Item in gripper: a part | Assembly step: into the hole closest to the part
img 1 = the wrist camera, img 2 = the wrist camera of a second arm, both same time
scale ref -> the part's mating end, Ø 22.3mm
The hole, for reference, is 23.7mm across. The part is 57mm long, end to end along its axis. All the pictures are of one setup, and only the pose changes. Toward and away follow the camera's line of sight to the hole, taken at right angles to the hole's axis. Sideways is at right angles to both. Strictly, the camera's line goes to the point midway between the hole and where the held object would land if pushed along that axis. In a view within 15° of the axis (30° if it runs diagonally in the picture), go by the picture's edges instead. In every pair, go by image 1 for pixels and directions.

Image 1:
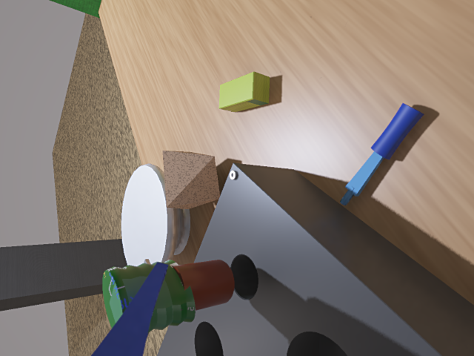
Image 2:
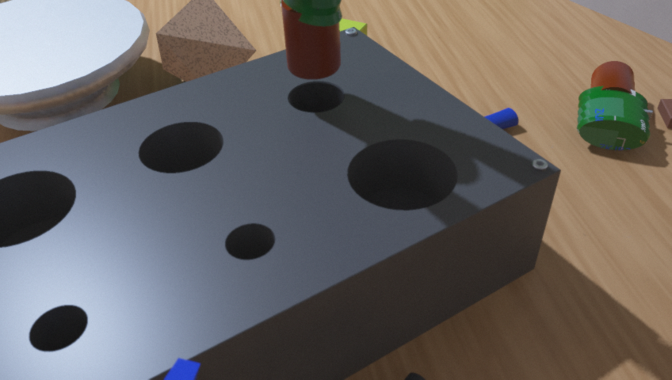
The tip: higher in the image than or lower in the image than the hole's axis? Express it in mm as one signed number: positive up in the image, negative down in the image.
0
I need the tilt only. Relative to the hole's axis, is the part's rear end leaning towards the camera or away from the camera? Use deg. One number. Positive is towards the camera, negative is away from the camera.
0.0
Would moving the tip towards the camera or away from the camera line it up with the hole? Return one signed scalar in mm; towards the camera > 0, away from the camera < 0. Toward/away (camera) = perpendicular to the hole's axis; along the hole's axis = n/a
0
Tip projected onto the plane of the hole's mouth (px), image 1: x=243, y=276
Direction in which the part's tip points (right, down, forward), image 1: [0.78, 0.05, 0.63]

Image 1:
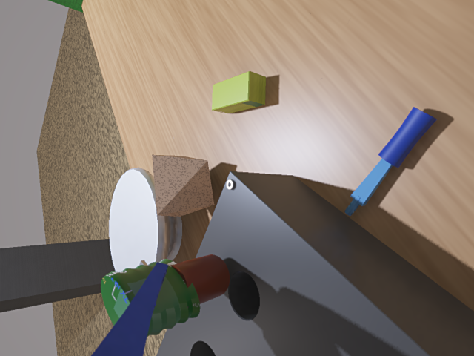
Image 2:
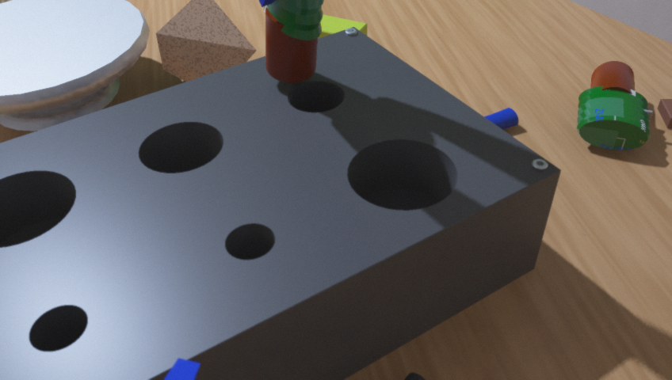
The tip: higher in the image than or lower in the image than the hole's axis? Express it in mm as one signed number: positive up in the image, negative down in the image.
13
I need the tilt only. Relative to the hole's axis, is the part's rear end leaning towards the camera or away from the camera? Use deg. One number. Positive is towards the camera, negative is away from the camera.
7.2
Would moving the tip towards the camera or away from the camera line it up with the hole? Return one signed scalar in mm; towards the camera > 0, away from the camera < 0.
13
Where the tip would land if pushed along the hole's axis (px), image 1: x=223, y=272
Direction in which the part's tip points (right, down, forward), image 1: [0.65, 0.00, 0.76]
